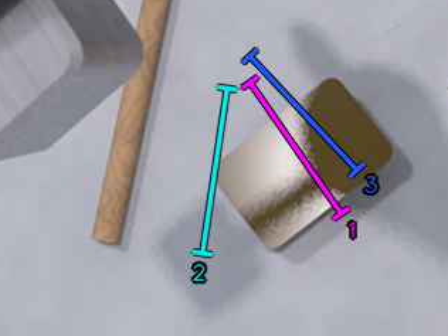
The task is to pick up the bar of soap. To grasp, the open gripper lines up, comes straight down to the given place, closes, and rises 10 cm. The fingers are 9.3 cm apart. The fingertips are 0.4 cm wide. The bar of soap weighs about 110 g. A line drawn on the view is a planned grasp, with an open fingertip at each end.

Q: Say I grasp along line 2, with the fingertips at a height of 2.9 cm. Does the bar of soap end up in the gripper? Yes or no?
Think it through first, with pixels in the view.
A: Open fingertips: [202, 253] and [227, 88]
Way in: clear.
Between the pads: nothing. They close 0.2 cm short of it.
Answer: No
